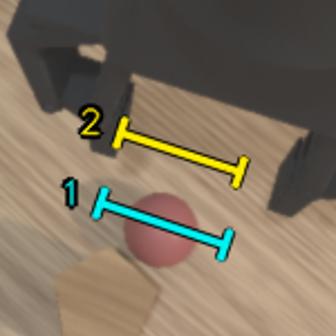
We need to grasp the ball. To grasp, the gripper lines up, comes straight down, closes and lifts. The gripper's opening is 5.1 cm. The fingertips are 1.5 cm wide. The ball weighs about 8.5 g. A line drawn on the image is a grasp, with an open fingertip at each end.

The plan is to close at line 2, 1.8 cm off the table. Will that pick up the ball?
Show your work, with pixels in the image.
Open fingertips: (120, 132) and (239, 172)
Way in: clear.
Between the pads: nothing. They close 1.0 cm to the side of it.
Answer: No.
